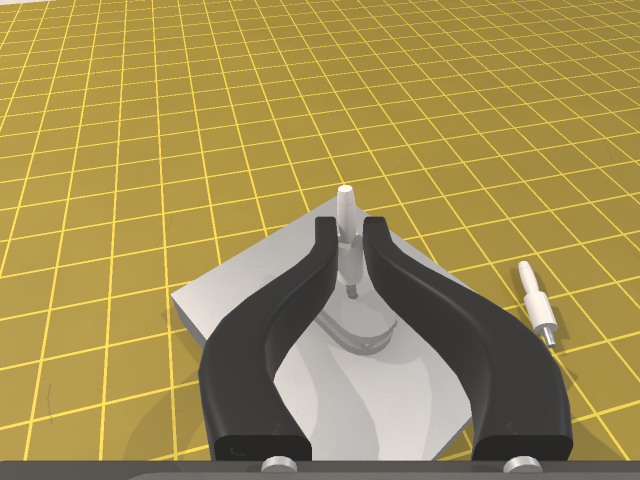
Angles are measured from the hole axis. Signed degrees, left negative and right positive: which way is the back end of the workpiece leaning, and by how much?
-7.0°
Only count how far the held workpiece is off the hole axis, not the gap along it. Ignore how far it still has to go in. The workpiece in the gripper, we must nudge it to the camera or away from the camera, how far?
Away from the camera, 1.2 mm.
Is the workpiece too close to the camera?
Yes.
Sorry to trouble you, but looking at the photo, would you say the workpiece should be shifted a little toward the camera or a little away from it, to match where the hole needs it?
away
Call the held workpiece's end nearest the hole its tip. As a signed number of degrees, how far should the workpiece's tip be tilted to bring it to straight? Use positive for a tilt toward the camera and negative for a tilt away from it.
-8.5°
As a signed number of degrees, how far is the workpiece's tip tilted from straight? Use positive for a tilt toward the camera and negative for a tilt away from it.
+8.5°
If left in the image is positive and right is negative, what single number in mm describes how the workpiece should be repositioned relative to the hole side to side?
-0.6 mm
